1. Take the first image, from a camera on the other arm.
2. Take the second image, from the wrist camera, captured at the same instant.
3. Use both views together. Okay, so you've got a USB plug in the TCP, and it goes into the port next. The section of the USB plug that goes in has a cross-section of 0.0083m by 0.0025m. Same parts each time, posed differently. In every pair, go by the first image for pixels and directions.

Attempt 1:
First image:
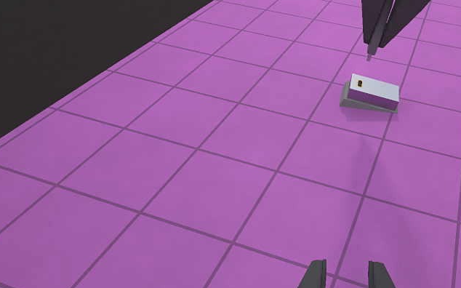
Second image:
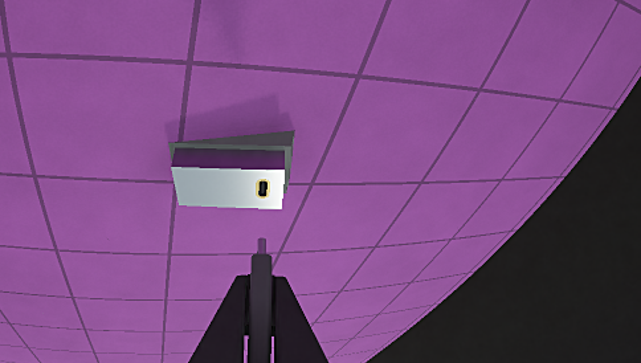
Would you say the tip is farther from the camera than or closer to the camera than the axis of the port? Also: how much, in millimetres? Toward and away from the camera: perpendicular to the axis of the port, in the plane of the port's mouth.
0 mm
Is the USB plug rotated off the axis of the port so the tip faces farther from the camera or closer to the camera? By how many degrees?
0 deg

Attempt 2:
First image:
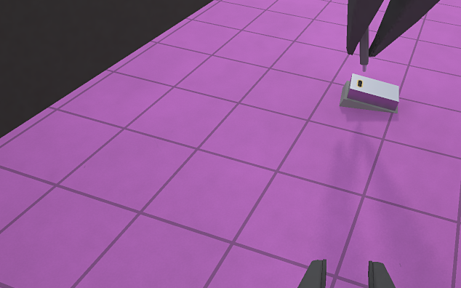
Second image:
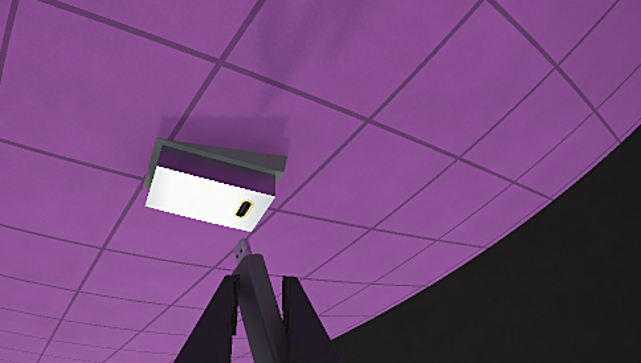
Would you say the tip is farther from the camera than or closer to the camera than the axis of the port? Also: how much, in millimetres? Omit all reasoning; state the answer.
2 mm farther

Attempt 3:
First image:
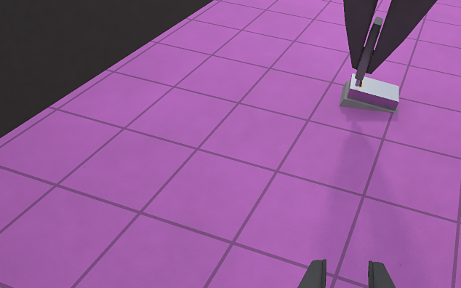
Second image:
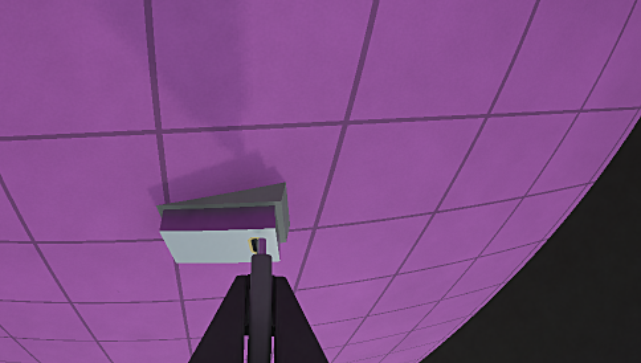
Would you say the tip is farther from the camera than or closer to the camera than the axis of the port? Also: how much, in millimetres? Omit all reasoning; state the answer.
7 mm closer
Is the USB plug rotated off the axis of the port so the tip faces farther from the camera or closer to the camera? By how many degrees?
0 deg

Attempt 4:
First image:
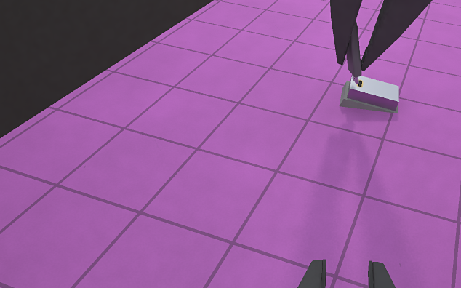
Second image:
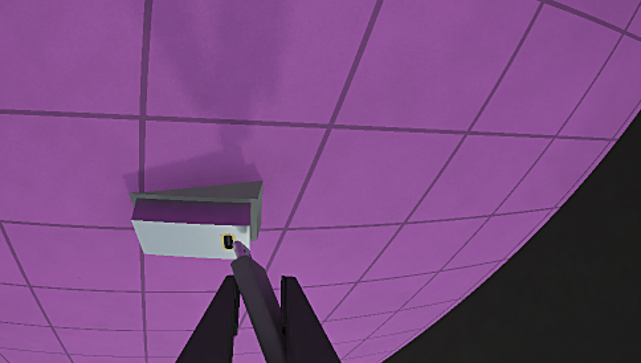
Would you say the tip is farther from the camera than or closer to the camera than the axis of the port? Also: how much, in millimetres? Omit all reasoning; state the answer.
5 mm closer

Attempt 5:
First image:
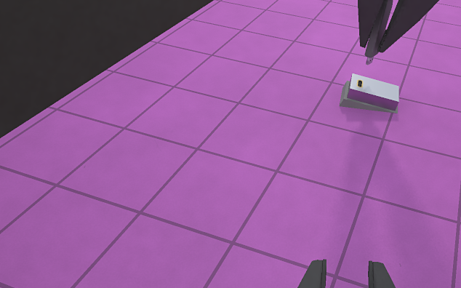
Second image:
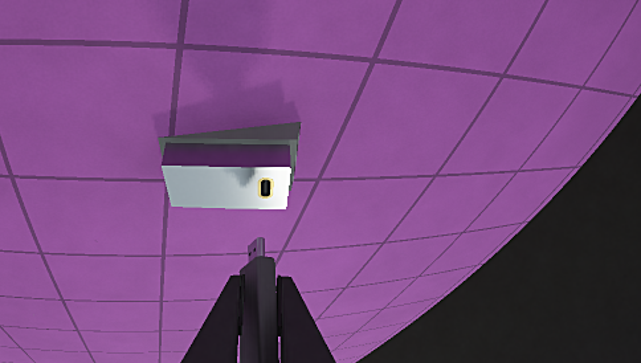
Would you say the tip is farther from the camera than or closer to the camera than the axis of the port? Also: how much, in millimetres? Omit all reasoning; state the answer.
11 mm farther
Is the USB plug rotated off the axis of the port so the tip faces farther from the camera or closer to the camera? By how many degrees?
5 deg closer

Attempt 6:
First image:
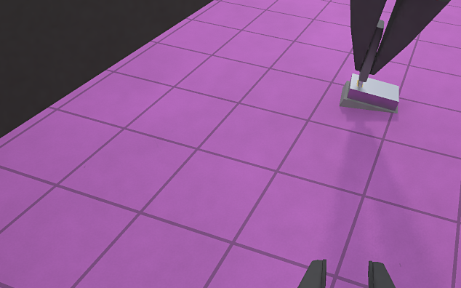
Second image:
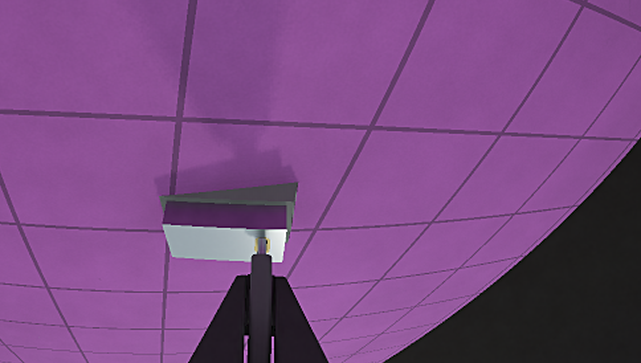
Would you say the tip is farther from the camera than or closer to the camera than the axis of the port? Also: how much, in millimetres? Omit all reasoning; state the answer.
2 mm closer
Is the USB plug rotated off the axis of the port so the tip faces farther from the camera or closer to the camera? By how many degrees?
2 deg farther
